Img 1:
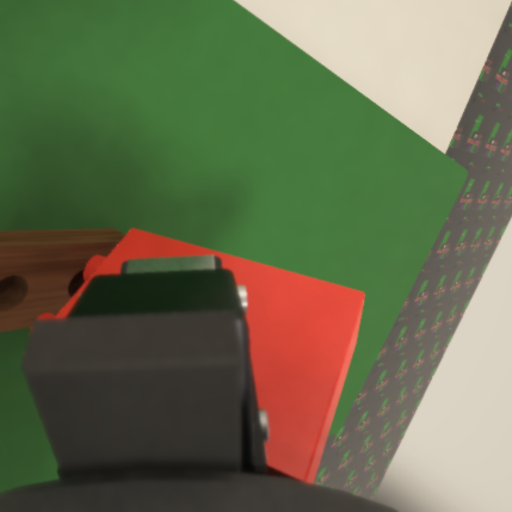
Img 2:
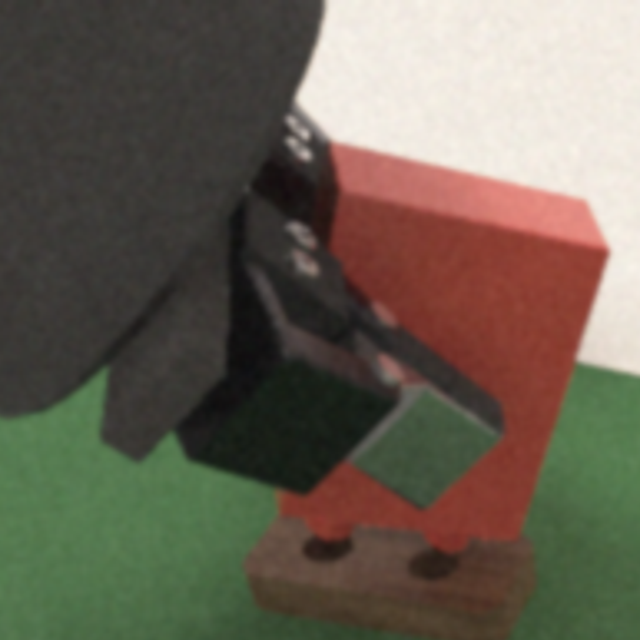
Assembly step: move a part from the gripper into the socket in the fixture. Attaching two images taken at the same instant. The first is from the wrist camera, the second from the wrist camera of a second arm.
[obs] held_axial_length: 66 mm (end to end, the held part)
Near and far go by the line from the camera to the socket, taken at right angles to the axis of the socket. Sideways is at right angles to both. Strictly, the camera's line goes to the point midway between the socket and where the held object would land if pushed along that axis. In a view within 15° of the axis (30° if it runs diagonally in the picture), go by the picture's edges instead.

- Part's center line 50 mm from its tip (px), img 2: [448, 288]
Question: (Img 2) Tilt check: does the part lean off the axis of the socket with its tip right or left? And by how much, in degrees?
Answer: Left, 21°
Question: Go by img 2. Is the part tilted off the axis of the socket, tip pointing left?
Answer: Yes
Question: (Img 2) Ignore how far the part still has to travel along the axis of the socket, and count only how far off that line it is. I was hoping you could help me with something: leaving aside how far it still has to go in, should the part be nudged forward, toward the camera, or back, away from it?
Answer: back
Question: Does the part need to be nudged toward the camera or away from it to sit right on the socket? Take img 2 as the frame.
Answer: Away from it
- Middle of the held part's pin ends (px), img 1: [67, 297]
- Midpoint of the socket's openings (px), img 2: [380, 555]
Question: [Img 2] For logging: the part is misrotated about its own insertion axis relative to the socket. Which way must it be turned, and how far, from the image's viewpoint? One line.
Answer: clockwise 31 degrees
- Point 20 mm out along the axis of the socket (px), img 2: [360, 465]
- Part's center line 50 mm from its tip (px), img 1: [256, 368]
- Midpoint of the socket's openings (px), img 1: [48, 288]
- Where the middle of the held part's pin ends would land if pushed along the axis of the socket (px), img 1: [56, 287]
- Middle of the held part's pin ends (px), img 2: [387, 533]
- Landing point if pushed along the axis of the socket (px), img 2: [392, 556]
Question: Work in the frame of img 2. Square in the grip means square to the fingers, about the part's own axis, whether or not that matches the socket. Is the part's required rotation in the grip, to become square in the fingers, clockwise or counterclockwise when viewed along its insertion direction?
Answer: Clockwise
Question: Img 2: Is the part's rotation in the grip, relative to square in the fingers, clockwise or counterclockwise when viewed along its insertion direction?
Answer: Counterclockwise
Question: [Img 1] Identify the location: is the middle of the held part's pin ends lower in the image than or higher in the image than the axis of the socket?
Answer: Higher
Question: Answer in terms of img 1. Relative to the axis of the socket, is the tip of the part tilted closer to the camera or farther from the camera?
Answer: Closer
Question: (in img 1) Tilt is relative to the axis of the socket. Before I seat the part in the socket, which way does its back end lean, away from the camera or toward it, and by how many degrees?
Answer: Away from the camera, by 8 degrees.
